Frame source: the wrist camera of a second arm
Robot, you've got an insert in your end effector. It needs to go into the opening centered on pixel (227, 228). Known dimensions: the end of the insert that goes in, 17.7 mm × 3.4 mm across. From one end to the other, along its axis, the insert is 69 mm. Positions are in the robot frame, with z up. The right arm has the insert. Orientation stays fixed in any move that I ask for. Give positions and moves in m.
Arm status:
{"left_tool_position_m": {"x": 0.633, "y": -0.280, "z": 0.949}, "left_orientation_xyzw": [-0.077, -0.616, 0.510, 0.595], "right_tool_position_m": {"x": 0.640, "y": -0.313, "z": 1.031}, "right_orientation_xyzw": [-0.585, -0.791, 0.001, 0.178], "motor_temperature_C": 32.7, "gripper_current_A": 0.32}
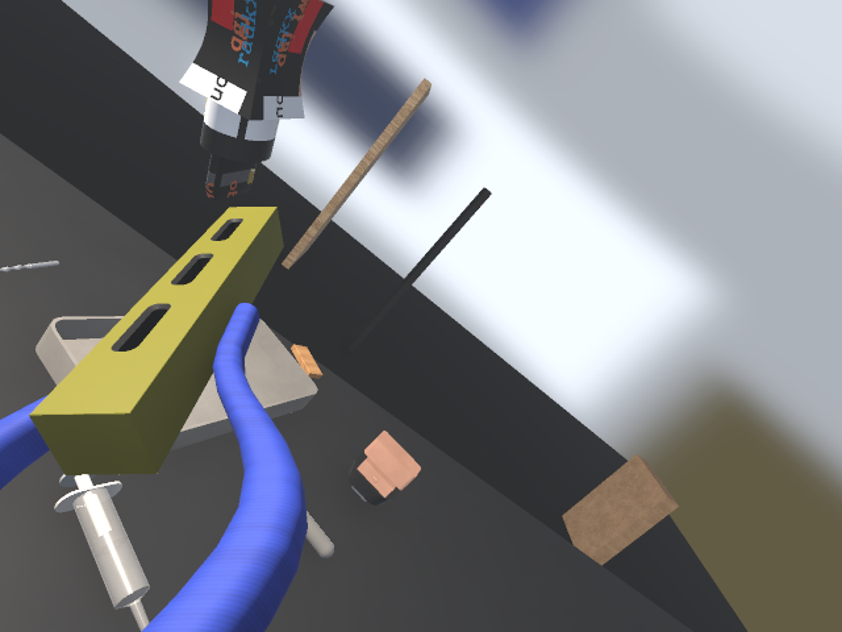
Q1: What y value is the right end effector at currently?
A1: -0.313
